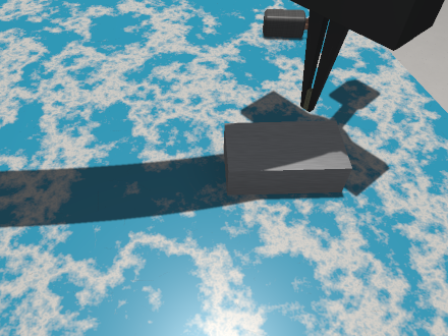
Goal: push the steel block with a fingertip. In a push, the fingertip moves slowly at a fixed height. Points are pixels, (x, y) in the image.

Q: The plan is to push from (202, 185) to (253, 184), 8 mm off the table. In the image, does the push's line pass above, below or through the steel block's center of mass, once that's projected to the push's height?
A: Below it

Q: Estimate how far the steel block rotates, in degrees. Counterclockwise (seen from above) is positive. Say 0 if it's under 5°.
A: 15
